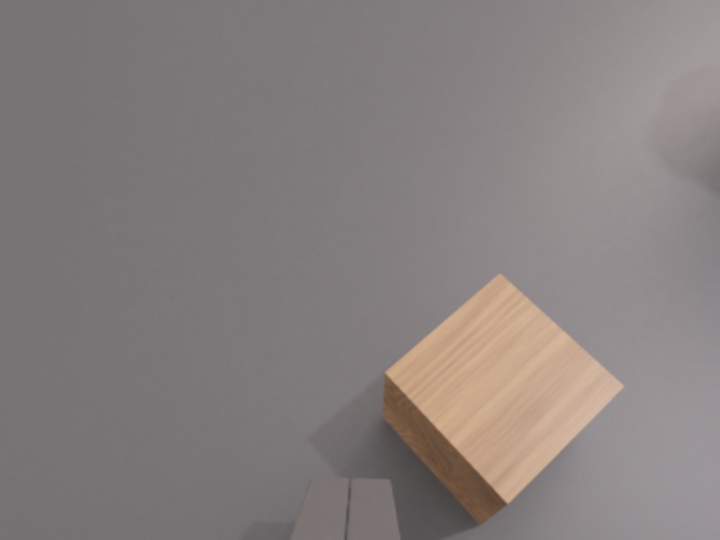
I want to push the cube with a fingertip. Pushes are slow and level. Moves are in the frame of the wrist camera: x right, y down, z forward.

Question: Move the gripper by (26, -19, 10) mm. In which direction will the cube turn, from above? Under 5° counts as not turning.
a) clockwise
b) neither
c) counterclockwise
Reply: b

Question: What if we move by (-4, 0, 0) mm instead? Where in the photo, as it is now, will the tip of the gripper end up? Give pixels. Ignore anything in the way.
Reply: (330, 528)

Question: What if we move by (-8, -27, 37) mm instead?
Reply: (320, 373)

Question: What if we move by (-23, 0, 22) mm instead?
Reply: (258, 494)

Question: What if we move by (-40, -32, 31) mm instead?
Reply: (199, 360)
